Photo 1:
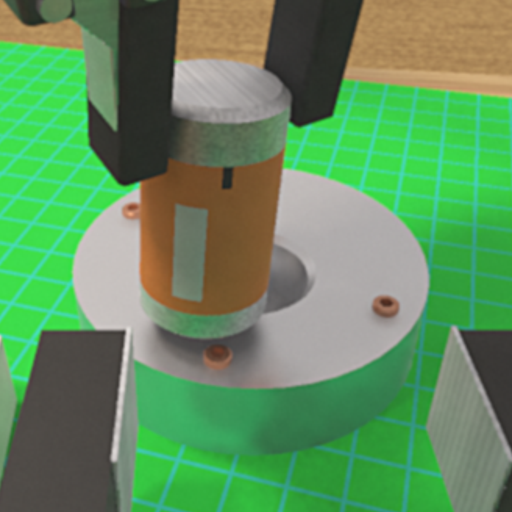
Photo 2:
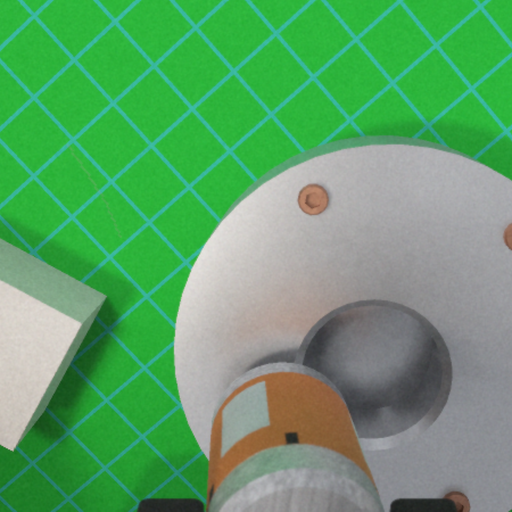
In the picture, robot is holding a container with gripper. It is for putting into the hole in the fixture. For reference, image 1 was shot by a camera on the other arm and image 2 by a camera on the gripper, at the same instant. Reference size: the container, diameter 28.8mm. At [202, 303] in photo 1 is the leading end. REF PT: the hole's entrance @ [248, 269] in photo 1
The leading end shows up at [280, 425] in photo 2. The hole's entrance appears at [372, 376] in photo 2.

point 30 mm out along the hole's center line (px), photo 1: [251, 166]
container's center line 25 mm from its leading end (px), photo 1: [208, 209]
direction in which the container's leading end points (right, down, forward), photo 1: [-0.05, 0.83, 0.56]
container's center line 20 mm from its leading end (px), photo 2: [286, 467]
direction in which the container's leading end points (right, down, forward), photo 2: [-0.09, -0.18, 0.98]
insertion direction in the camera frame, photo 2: [0.00, -0.21, 0.98]
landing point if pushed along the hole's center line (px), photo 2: [281, 416]
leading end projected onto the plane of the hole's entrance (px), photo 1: [202, 318]
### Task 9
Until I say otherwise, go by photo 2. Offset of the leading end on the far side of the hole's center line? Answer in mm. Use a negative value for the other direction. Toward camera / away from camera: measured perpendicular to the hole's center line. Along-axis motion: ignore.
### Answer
8.3
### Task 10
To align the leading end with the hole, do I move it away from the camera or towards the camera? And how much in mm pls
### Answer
8.3 mm towards
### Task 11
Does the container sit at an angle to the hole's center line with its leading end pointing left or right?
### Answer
left
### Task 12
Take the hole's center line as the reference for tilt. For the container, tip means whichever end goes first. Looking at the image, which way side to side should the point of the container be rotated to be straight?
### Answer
Right
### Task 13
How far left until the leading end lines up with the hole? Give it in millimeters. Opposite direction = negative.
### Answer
-19.8
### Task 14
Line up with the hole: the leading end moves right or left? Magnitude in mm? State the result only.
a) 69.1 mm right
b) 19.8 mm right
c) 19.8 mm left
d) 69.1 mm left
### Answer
b
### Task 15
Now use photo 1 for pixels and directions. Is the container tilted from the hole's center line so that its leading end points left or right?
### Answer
left
